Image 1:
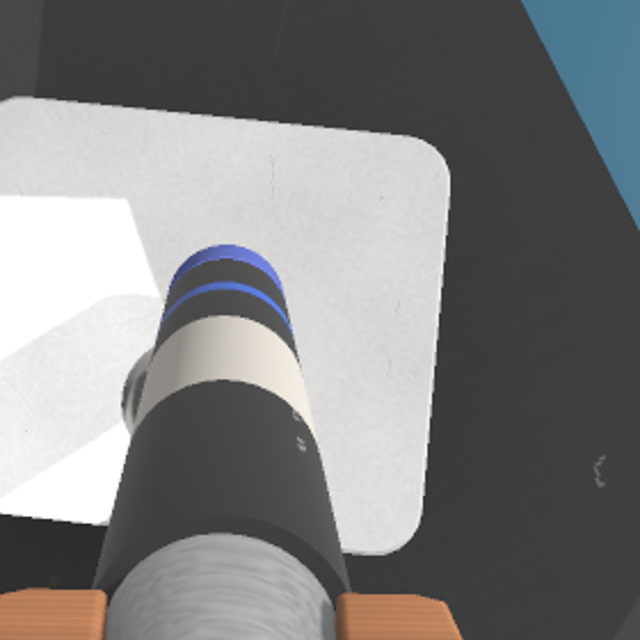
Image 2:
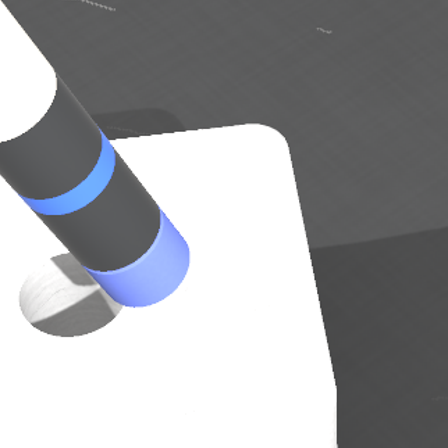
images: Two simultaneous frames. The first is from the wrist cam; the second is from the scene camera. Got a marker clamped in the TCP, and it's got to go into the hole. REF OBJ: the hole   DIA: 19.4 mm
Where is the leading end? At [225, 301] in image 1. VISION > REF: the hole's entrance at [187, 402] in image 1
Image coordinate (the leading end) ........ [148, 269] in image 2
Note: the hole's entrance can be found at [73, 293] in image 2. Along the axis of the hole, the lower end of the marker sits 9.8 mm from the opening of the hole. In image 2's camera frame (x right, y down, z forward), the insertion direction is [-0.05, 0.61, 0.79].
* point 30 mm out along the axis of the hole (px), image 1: [174, 386]
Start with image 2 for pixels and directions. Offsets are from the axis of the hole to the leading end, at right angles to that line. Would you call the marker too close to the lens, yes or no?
Yes
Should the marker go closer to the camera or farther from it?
Farther
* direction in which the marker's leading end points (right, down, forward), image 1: [0.00, -0.16, 0.99]
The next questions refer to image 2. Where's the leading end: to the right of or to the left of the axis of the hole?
right
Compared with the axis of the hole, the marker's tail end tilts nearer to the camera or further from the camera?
nearer
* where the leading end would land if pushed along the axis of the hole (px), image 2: [154, 301]
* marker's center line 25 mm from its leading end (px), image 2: [86, 194]
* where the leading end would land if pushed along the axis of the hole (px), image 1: [227, 310]
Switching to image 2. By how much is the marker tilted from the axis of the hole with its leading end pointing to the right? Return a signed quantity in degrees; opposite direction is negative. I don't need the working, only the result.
18
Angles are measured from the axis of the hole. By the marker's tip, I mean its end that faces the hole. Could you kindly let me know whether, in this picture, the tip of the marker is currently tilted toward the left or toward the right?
The tip is tilted toward the right.
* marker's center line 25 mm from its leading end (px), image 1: [225, 338]
